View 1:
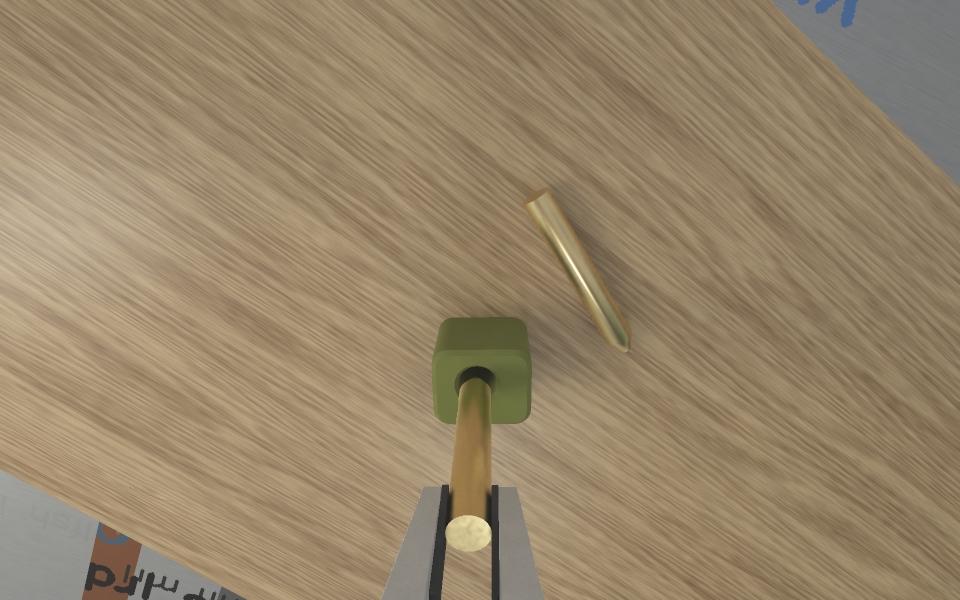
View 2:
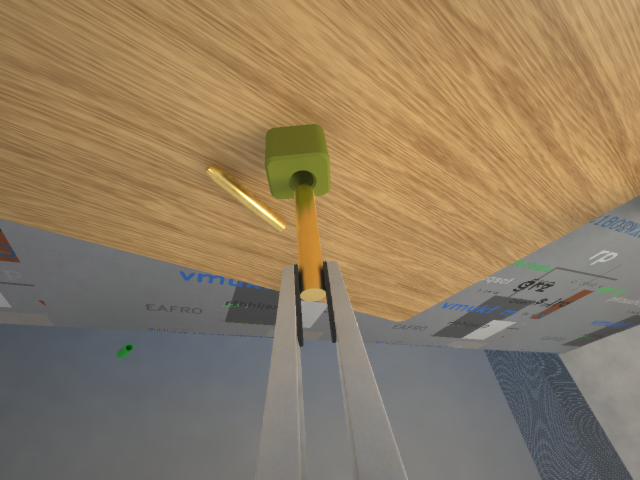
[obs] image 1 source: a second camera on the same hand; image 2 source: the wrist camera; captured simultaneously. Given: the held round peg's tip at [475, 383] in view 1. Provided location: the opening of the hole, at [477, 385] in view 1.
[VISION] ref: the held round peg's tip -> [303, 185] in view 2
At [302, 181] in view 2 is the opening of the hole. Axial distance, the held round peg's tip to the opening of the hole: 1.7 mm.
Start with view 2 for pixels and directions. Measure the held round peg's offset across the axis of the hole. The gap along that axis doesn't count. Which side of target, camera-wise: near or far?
Far.
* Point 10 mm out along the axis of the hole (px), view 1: [476, 399]
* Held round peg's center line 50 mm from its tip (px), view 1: [471, 472]
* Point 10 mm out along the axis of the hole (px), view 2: [303, 193]
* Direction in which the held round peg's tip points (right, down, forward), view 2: [-0.09, -0.77, 0.64]
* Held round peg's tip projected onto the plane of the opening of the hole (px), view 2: [303, 183]
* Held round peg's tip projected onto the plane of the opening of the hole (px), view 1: [475, 381]
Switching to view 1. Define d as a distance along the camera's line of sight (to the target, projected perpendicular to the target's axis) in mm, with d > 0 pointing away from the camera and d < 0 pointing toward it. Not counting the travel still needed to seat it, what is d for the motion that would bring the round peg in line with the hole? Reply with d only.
1.5
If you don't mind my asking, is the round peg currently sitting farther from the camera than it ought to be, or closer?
closer
